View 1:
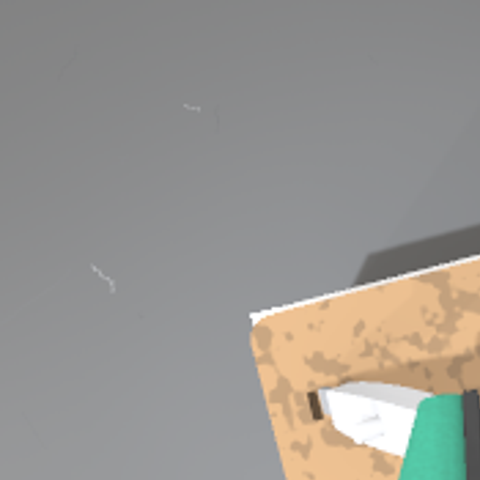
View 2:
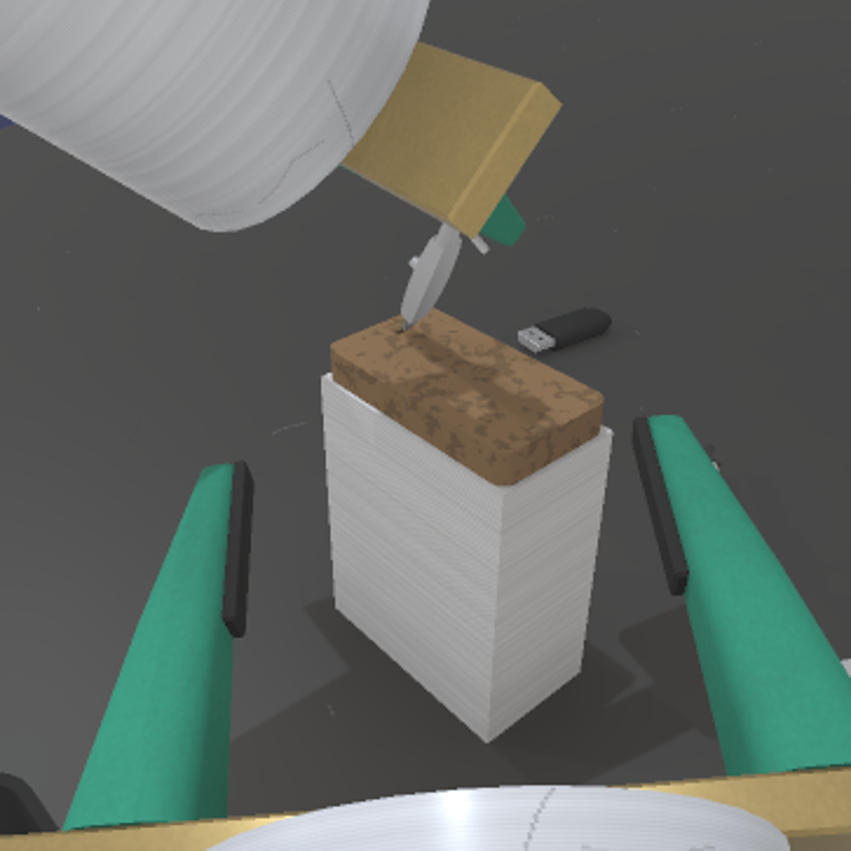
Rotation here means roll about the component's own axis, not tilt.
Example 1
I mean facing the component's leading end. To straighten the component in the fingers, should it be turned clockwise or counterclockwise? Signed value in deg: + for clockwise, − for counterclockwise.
-5.7
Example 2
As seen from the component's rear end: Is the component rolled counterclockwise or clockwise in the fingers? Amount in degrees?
5.7° counterclockwise
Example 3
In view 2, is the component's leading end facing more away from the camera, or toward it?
Away
